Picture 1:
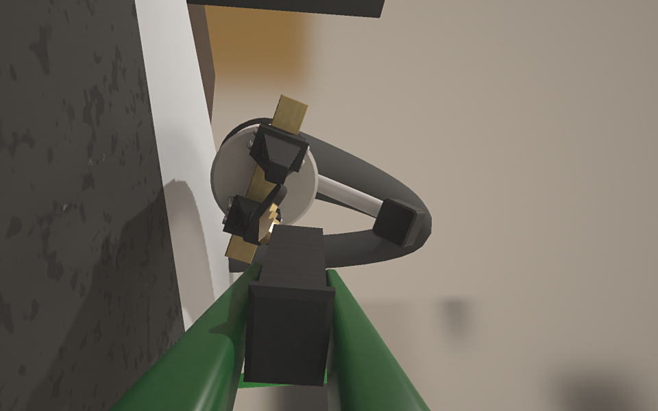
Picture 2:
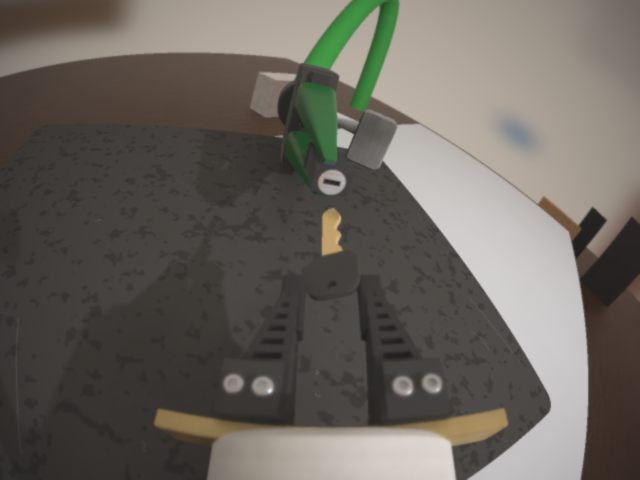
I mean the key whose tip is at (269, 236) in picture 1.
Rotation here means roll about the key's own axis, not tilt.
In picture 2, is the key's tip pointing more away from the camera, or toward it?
away
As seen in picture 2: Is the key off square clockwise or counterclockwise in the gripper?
counterclockwise
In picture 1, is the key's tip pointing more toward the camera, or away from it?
toward
